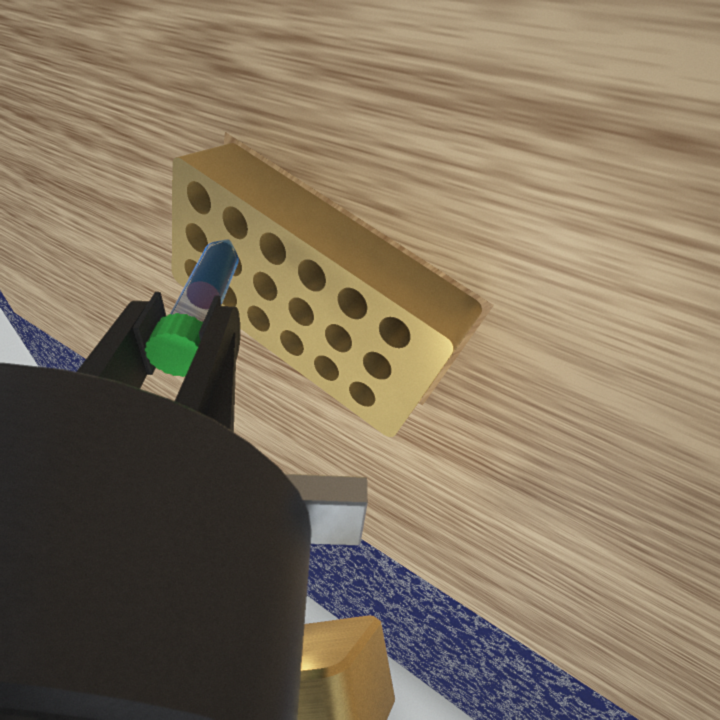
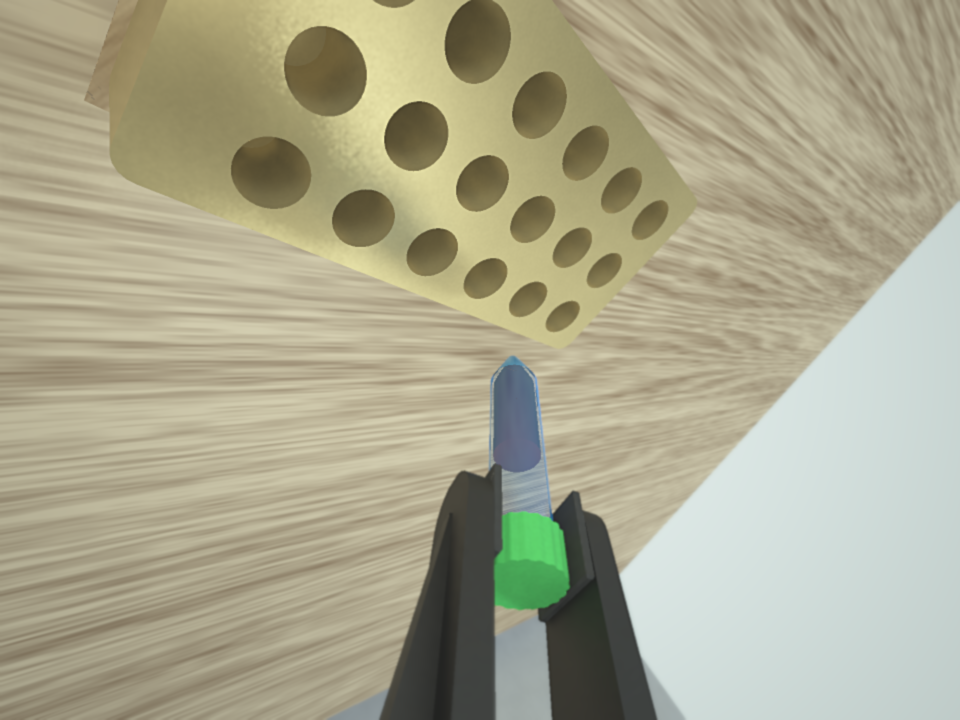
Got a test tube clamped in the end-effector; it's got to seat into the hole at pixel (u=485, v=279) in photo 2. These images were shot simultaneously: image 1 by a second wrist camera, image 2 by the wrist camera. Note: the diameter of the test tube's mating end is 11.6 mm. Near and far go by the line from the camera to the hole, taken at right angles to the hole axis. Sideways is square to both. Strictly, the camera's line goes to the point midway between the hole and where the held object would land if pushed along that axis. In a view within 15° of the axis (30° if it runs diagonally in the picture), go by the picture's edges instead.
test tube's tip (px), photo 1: (227, 243)
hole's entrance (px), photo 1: (272, 248)
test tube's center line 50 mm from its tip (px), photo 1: (188, 326)
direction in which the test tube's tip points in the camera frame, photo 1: [-0.01, -0.65, 0.76]
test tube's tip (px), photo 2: (512, 359)
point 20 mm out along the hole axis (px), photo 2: (521, 325)
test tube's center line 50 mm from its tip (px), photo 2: (520, 518)
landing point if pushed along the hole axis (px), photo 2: (475, 308)
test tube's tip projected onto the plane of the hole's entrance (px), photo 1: (268, 224)

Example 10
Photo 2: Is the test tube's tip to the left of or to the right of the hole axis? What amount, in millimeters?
left, 7 mm

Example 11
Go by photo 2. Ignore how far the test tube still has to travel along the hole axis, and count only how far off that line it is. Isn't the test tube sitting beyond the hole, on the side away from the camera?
Yes

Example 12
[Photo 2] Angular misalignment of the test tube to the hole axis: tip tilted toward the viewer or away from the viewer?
away

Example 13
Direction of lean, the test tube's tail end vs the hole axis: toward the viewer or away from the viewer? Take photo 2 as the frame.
toward

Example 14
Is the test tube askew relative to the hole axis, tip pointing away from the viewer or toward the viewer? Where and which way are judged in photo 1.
away

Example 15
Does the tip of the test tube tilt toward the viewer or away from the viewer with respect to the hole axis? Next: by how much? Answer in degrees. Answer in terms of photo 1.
away, 26 degrees
